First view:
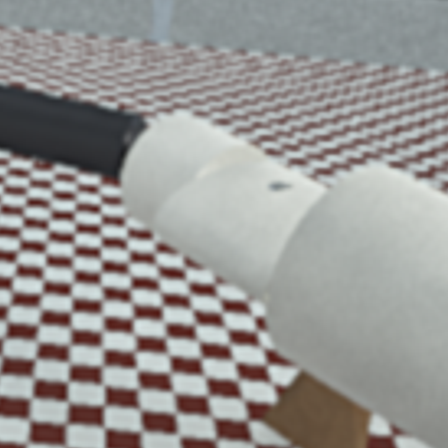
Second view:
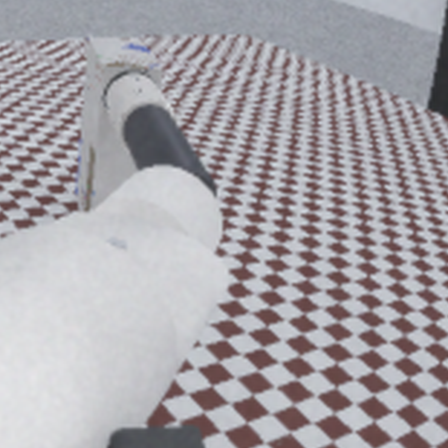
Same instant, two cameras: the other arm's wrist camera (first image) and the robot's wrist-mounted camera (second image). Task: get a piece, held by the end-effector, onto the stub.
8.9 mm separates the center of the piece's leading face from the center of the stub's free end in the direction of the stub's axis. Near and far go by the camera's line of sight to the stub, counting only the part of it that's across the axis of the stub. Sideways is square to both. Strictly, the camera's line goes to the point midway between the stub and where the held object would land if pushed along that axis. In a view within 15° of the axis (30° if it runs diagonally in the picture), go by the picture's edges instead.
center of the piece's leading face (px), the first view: x=165, y=170
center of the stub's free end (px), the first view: x=137, y=148
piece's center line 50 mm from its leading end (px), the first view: x=342, y=267
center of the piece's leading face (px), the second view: x=168, y=219
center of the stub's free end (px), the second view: x=186, y=199
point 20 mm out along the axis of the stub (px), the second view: x=207, y=239
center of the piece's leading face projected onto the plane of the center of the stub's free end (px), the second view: x=160, y=202
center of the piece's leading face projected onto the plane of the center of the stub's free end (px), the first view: x=127, y=161
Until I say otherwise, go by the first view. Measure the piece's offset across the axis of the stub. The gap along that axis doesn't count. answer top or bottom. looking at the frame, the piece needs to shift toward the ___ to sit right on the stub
top
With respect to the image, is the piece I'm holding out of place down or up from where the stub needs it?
down
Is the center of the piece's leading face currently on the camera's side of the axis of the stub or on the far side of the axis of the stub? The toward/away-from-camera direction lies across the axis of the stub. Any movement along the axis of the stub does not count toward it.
camera's side
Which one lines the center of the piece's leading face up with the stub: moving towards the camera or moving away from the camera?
away
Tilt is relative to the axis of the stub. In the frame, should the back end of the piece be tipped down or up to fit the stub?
up
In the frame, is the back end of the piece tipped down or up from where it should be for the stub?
down
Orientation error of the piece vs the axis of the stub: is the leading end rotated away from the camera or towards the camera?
away
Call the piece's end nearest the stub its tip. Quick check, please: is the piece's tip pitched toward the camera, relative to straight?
No
